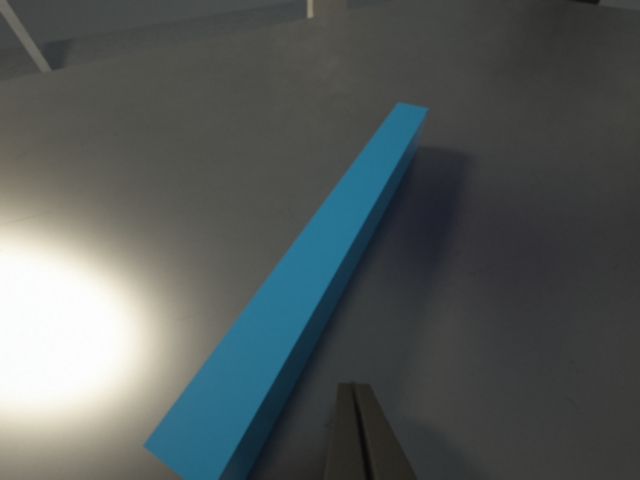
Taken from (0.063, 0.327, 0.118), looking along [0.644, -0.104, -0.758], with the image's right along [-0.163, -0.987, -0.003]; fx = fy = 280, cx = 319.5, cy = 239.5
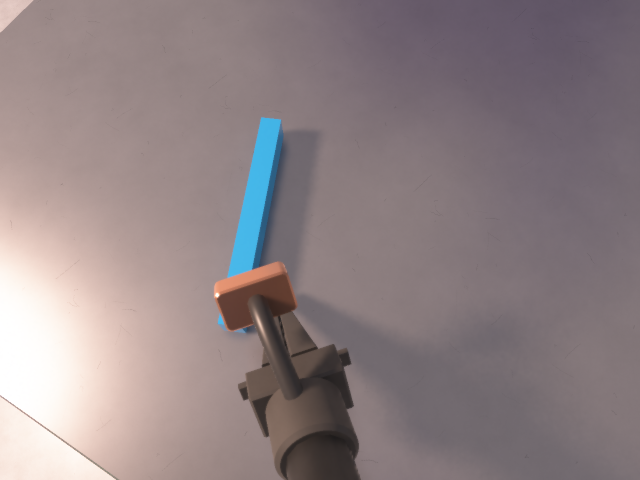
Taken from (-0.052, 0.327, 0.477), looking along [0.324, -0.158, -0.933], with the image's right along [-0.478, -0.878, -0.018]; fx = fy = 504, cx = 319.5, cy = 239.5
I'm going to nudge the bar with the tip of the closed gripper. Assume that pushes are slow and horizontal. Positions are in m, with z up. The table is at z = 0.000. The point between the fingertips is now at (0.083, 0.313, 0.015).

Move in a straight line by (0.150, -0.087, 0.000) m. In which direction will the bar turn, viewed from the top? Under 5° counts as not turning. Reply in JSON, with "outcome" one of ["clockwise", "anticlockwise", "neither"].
{"outcome": "neither"}
